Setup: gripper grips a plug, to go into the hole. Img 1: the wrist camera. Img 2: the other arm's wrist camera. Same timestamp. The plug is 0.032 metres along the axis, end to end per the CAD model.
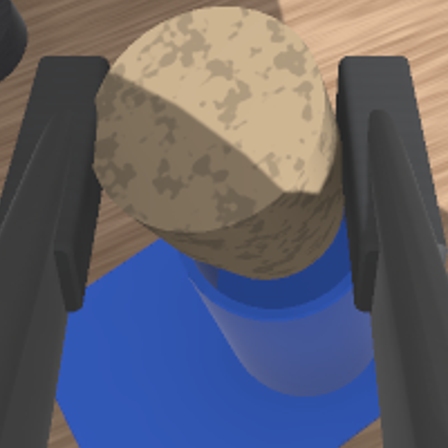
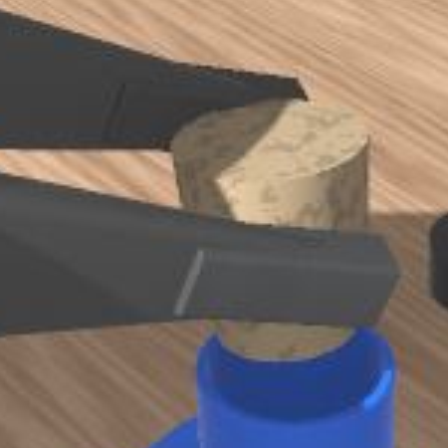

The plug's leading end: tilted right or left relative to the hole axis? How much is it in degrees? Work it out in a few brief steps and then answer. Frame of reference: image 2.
Leading end at (287, 325)
30 mm back along its center line: (270, 150)
If it were straight, that would be at (282, 161)
The difference has a component of 12.2 px left
At about 6.8 px/mm, that's 12.2 / 6.8 = 1.8 mm
Its upper end leans asin(1.8 / 30) = 3° that way, so its leading end points right
So: right, 3°

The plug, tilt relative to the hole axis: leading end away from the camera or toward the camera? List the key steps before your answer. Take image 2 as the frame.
If it were straight, the plug would be seen about 53° from end-on
It's seen about 61° from end-on
Its upper end leans 61 - 53 = 8° away from the camera, so its leading end points toward the camera
So: toward

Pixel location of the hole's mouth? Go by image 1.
(275, 215)

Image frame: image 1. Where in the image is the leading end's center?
(270, 204)

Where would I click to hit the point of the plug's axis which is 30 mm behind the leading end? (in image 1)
(207, 118)

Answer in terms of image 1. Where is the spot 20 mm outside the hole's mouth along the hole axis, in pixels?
(259, 162)

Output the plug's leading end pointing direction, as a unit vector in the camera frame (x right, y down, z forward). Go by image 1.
[0.26, 0.51, 0.82]

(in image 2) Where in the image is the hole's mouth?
(295, 363)

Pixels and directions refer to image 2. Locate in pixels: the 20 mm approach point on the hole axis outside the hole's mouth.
(293, 260)

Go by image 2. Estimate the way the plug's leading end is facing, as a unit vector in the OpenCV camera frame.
[0.05, 0.85, 0.52]

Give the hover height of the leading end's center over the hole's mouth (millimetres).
7.9 mm

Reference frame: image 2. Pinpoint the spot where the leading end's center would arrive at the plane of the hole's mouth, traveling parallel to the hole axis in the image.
(288, 365)

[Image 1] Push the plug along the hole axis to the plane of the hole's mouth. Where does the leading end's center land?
(276, 223)
